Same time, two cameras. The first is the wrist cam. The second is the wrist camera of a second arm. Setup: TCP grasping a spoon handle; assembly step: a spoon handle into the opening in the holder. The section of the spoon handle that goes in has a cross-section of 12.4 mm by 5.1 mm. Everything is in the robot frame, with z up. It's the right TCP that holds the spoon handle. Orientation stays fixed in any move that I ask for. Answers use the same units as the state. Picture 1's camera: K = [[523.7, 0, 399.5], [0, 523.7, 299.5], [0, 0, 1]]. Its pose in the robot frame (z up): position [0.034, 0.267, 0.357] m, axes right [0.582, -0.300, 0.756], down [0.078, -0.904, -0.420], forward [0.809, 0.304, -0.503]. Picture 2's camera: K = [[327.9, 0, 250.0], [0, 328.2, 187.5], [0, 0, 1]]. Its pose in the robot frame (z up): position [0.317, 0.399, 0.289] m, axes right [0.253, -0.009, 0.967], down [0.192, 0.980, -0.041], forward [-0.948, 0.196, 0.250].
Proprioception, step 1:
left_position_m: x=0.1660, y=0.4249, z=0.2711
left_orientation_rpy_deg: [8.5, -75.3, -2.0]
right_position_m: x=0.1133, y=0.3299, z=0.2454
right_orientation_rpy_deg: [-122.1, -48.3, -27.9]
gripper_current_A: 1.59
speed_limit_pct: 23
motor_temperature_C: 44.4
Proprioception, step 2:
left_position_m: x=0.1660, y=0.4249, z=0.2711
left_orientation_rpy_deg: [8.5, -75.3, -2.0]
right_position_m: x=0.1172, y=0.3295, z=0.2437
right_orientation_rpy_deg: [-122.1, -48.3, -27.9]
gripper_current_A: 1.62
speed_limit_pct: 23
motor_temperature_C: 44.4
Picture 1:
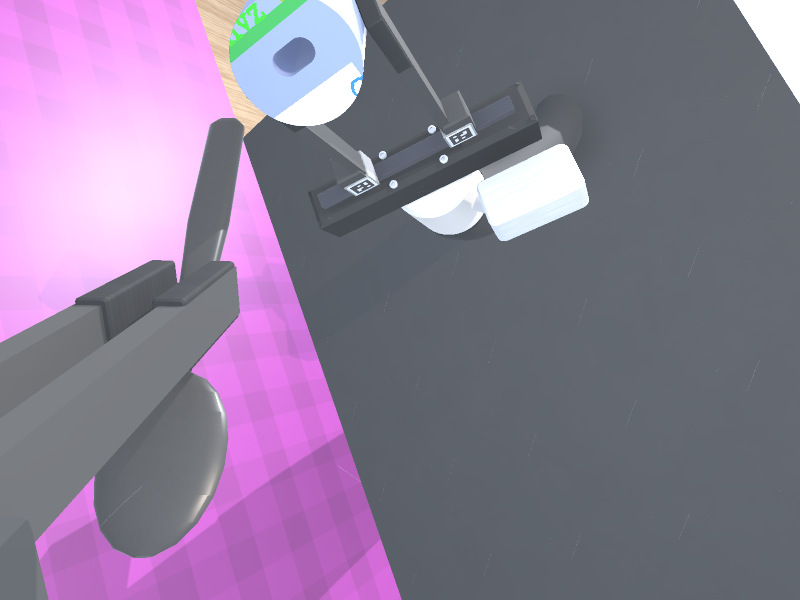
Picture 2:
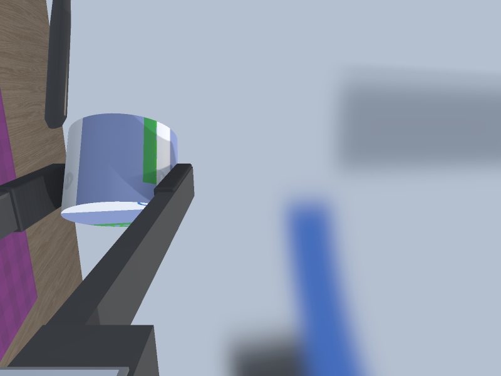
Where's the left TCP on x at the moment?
0.1660 m
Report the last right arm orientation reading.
[-122.1, -48.3, -27.9]
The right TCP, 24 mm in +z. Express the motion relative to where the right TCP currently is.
x=0.0000, y=0.0000, z=0.0240
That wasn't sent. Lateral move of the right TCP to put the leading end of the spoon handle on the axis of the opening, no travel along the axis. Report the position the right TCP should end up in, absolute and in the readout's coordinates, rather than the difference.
x=0.1195, y=0.3296, z=0.2761
